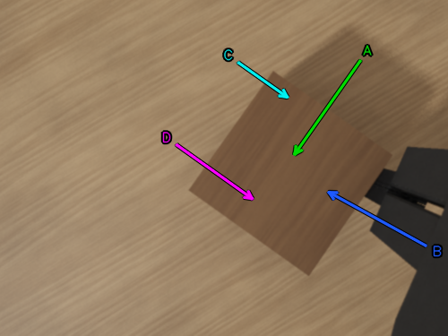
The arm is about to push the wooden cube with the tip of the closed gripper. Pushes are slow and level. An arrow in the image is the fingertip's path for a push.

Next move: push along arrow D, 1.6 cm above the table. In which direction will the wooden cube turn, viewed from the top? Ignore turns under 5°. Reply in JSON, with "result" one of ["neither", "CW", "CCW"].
{"result": "CCW"}
